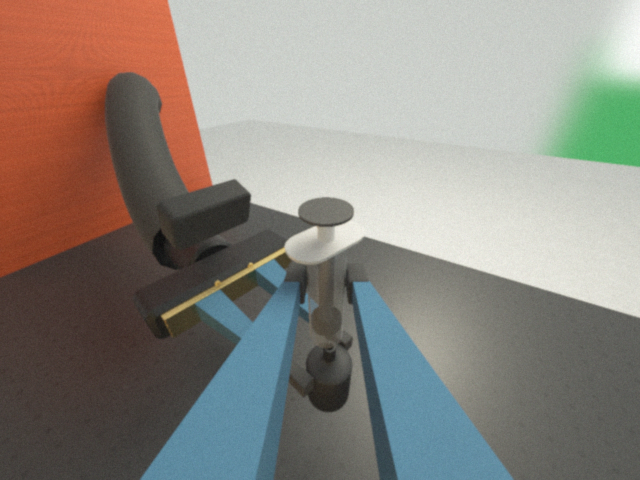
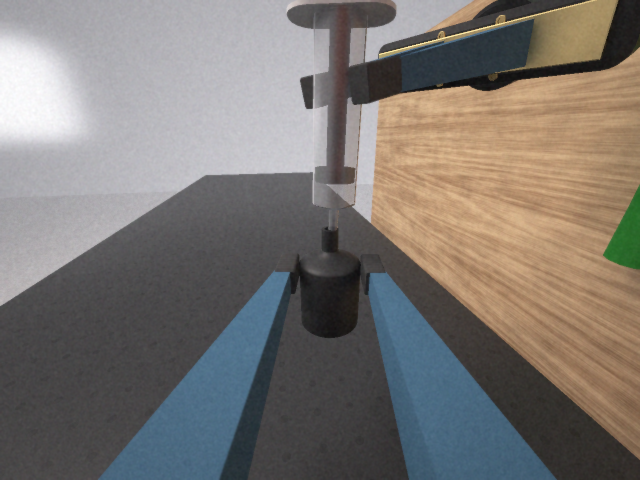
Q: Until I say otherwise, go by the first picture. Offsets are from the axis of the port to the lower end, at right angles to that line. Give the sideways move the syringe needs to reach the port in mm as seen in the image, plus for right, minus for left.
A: +2.1 mm
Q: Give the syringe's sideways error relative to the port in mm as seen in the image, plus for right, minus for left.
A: -2.1 mm
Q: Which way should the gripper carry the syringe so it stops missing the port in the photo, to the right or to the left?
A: It should carry it to the right.
